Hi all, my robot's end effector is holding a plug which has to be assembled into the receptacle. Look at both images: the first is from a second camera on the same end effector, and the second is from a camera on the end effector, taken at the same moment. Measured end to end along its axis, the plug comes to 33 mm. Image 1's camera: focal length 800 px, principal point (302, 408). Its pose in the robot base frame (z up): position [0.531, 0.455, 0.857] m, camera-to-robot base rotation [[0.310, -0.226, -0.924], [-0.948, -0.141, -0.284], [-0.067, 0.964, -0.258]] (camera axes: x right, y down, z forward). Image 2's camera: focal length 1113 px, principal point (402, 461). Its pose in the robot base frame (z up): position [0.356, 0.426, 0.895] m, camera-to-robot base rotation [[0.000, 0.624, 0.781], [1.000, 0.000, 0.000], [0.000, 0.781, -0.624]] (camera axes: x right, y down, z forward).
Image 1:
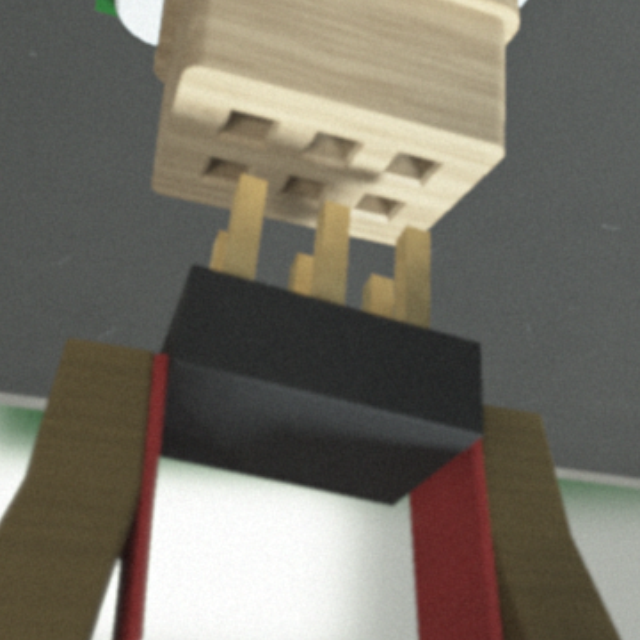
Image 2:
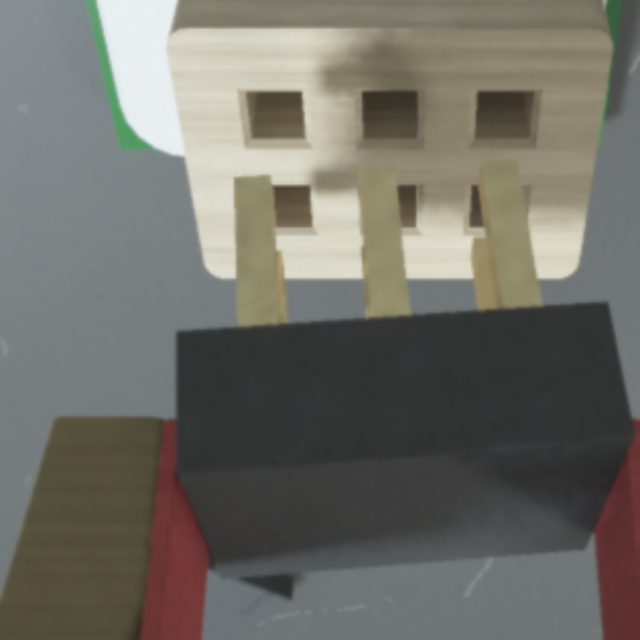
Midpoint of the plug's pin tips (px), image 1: (319, 238)
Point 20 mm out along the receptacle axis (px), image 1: (308, 299)
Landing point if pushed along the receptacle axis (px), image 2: (378, 159)

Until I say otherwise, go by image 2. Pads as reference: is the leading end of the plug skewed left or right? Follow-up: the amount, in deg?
5.0° left
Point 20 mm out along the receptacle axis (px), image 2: (389, 292)
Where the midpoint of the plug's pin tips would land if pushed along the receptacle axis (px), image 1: (323, 177)
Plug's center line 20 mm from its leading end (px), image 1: (308, 355)
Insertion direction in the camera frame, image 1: [0.07, -0.96, 0.26]
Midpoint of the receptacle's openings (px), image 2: (390, 166)
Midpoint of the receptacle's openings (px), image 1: (316, 172)

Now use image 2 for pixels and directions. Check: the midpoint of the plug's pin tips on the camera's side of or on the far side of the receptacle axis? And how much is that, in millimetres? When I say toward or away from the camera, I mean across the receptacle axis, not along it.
0.9 mm to the camera's side

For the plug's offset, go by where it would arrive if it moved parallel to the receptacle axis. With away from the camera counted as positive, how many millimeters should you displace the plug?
0.9 mm
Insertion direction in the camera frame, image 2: [0.00, -0.78, 0.62]
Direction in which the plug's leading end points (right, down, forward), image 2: [-0.09, -0.90, 0.43]
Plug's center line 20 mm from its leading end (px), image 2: (393, 387)

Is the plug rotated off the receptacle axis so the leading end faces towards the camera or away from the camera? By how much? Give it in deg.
12.8° towards

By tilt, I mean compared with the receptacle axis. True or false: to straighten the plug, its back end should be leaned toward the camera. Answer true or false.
true
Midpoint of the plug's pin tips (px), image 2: (377, 218)

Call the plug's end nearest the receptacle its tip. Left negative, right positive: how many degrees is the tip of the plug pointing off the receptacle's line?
-5.4°

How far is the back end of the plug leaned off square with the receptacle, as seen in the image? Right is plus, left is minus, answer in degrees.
5.4°

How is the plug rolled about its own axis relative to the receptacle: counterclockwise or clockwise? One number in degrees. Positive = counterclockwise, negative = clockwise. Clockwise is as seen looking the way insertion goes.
0.0

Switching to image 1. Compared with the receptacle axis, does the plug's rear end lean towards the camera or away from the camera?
Towards

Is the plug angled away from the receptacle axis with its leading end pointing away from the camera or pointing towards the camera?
Away
